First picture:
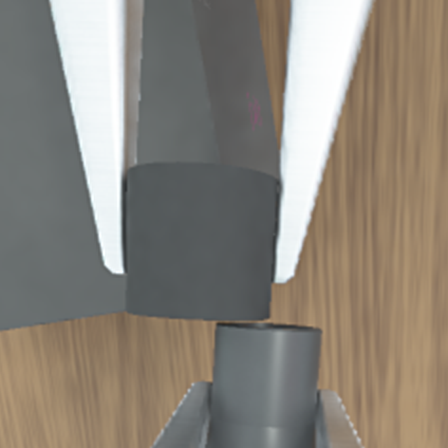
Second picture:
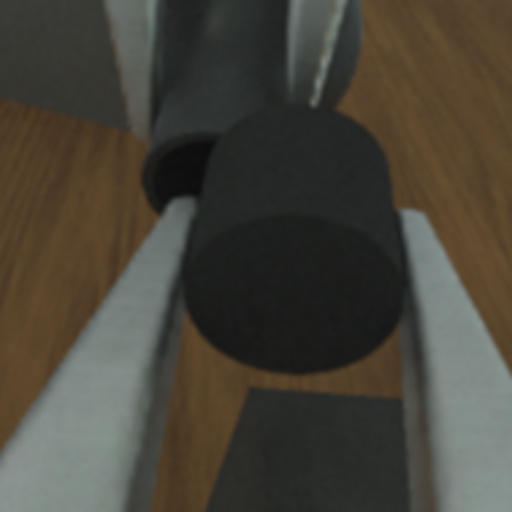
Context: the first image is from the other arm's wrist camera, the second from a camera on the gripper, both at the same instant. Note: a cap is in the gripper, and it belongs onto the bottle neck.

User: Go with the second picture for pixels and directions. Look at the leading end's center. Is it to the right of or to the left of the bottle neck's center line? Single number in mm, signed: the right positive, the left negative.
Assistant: 14
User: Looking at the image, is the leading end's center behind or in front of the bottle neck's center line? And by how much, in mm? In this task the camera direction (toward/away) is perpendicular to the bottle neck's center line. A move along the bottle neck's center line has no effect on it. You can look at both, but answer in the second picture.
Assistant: 4 mm in front
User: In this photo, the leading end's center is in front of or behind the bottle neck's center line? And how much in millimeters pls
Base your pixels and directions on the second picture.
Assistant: 4 mm in front
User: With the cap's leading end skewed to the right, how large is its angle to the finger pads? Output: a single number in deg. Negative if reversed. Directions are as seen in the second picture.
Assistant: -1
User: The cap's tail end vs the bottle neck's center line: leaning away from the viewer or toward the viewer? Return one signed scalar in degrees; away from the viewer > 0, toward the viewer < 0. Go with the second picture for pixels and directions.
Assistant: -1
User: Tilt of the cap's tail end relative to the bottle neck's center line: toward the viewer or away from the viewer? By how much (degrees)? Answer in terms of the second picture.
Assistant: 1 degree toward
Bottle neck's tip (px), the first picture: [268, 325]
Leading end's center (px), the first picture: [198, 315]
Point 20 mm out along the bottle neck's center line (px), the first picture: [275, 226]
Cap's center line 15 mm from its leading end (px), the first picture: [201, 239]
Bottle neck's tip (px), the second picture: [209, 187]
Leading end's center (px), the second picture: [298, 182]
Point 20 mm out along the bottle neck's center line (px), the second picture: [192, 272]
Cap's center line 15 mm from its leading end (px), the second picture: [295, 244]
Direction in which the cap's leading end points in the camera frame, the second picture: [0.05, -0.60, 0.80]
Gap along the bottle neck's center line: 1 mm
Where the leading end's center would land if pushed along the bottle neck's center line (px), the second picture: [298, 177]
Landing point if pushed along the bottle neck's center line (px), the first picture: [198, 321]
